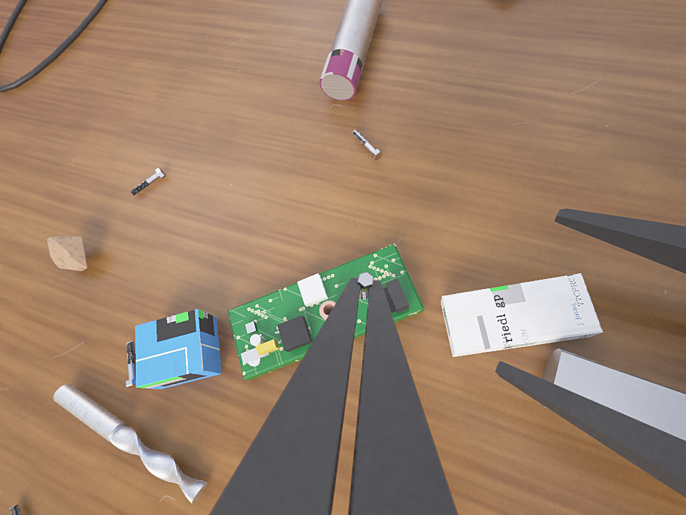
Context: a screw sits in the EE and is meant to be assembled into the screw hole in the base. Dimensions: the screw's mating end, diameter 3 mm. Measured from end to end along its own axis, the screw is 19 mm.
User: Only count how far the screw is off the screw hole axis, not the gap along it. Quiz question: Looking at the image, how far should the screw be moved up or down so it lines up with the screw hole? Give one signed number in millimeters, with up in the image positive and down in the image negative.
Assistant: -4 mm

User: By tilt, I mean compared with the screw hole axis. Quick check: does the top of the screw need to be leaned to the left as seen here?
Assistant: Yes.

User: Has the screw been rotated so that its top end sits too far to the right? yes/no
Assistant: yes

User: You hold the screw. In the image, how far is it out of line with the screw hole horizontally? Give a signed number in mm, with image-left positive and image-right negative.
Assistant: -13 mm

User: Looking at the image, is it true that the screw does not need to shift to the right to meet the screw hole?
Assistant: Yes
